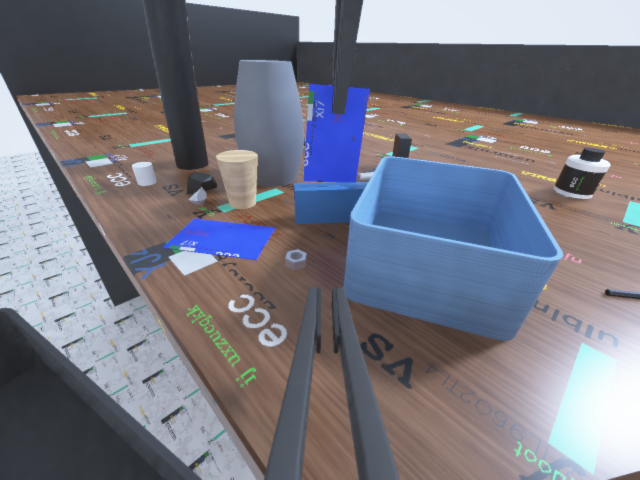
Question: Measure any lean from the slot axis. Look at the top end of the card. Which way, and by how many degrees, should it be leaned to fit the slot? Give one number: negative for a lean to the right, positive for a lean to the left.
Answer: +3°
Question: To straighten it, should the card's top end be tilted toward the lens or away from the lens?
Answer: Toward the lens, 3 degrees.
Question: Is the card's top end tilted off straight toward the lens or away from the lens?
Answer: Away from the lens, 3 degrees.
